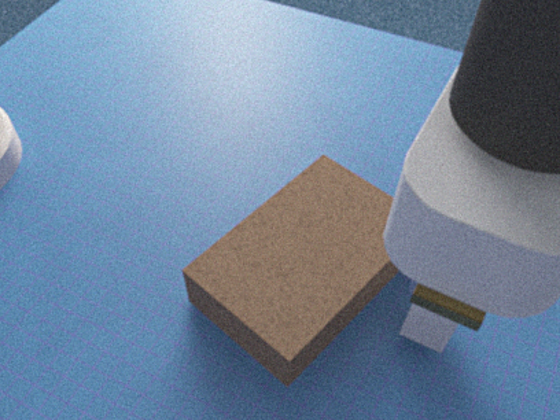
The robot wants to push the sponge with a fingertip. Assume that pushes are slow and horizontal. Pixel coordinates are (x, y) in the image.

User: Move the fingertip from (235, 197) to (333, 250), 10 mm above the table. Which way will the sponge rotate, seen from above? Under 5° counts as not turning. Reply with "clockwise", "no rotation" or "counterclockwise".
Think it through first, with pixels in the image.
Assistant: In the image, it goes mostly right.
The center of mass is at (306, 261). Projected to the push's height, it's at (306, 266).
The push's line passes above the center of mass.
Pushing right, above the center of mass, turns it clockwise.
Answer: clockwise
